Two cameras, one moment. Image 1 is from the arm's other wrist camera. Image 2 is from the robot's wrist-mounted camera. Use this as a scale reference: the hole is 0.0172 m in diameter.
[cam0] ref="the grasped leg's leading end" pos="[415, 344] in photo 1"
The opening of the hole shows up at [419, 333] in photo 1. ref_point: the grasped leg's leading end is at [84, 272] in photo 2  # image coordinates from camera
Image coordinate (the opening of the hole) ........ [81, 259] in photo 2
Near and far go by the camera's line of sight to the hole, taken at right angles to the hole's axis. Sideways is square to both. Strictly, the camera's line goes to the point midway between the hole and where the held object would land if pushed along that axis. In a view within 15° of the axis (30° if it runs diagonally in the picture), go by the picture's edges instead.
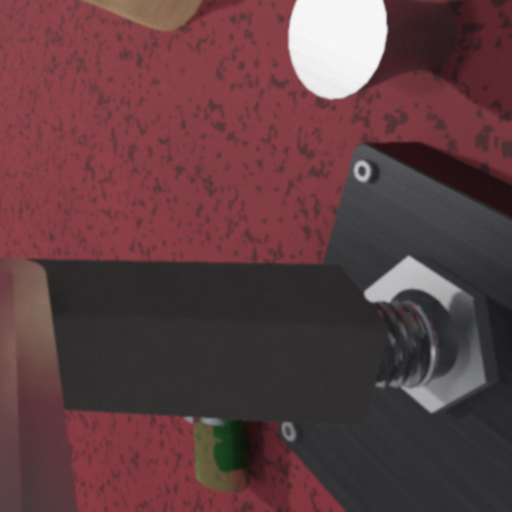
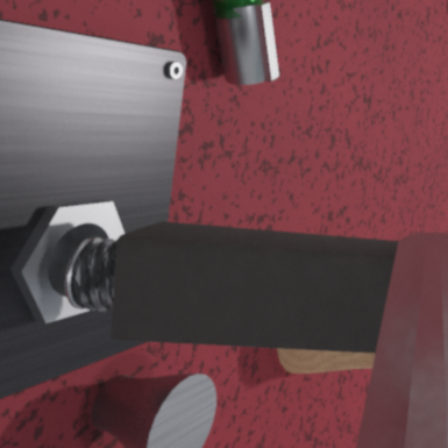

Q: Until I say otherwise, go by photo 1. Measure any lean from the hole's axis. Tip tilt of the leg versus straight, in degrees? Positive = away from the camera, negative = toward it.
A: -15.6°
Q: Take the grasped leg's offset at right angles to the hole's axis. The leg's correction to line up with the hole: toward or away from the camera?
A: Away
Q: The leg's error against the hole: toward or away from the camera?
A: Toward
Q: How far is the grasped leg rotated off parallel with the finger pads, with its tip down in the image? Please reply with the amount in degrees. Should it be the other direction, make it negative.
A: +1.0
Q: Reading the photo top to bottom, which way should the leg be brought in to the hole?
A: Toward the top
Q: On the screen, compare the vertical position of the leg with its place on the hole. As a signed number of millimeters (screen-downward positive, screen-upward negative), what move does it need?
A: -1.9 mm
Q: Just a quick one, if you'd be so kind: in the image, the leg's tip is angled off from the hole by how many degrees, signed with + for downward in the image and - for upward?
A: +9.0°
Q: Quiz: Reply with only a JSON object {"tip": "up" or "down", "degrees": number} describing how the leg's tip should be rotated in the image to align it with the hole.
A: {"tip": "up", "degrees": 9.0}
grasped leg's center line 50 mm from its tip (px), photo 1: [151, 334]
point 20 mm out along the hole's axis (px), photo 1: [338, 343]
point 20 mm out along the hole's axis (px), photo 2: [148, 276]
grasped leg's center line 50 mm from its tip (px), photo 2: [305, 287]
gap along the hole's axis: 5.9 mm
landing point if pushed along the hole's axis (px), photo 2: [64, 267]
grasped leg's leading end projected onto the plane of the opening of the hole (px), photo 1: [438, 341]
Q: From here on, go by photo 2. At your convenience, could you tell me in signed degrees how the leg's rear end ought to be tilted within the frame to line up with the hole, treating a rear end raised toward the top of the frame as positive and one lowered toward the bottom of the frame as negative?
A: -9.3°
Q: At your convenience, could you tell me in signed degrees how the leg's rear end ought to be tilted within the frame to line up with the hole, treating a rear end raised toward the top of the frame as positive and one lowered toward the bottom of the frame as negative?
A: -9.3°
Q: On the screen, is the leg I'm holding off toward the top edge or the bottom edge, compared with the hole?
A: bottom
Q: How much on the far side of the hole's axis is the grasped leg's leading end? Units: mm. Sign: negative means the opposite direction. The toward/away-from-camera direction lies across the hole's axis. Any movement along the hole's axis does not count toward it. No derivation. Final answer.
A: -3.5
